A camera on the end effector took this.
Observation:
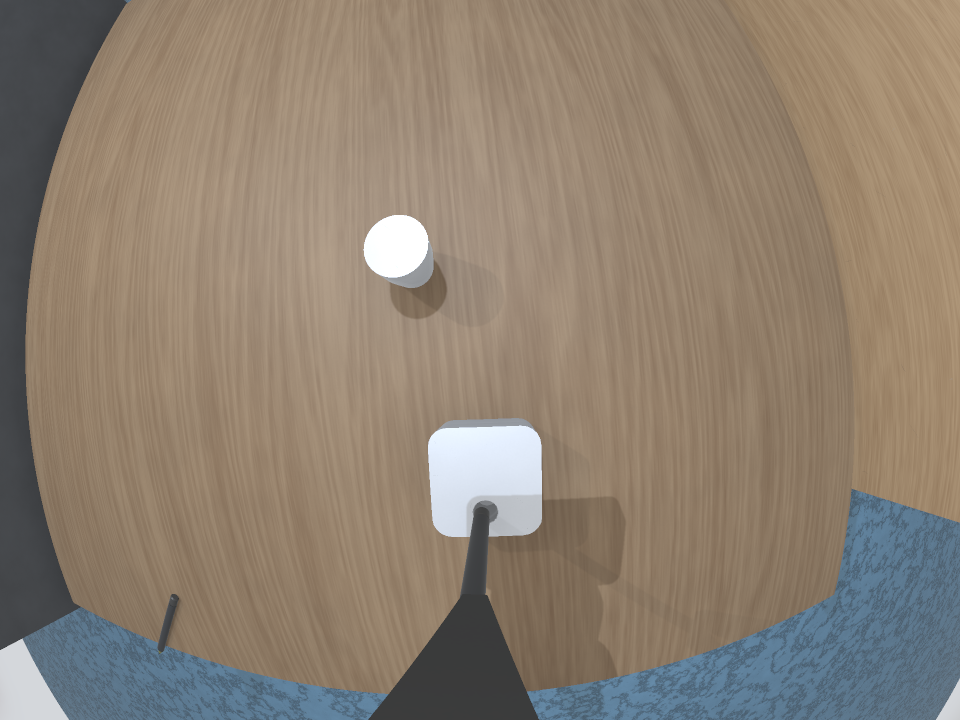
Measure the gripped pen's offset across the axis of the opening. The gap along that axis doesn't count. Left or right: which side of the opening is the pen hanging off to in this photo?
left
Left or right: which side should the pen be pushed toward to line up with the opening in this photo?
right
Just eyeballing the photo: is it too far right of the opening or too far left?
It's too far left.
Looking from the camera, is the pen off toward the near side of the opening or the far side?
Far side
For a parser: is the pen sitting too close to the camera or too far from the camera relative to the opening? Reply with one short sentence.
It is too far from the camera.
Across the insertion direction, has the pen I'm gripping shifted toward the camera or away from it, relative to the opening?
It has shifted away from the camera.
